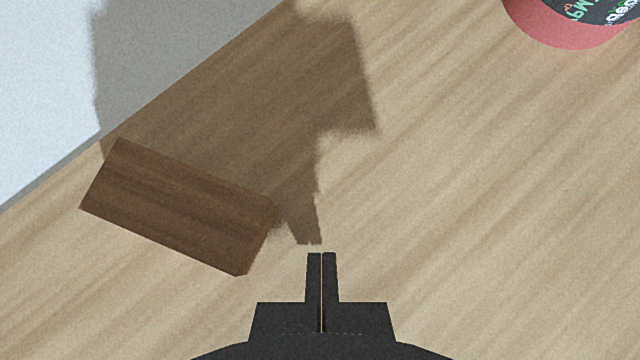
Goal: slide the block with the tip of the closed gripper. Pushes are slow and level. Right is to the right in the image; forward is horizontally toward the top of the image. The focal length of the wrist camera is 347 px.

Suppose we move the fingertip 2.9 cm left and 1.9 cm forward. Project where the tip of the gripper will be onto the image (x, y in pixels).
(236, 206)

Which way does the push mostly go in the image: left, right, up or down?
left

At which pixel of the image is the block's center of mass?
(187, 208)

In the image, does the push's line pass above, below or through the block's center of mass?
Above it

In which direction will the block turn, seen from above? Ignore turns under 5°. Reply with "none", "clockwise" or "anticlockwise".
anticlockwise

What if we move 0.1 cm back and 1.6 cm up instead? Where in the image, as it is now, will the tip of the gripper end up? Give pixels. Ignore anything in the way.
(321, 270)
